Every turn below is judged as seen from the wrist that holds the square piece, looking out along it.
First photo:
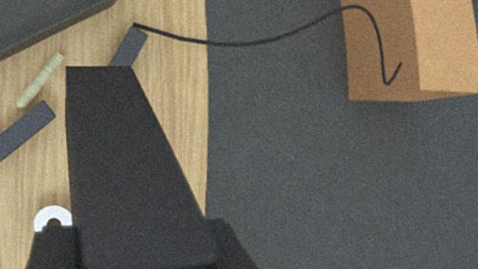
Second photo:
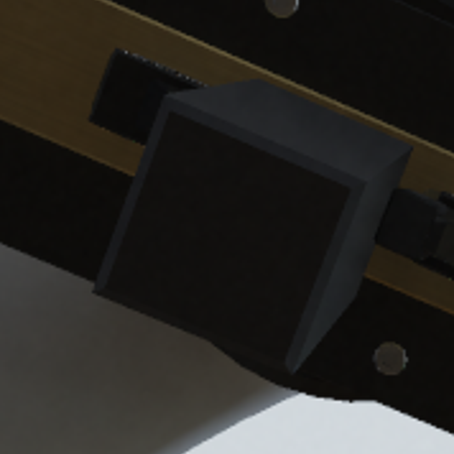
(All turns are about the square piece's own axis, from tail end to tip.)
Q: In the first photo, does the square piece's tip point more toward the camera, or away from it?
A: Away

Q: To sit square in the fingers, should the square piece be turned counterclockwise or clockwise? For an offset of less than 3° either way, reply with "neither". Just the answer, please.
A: neither
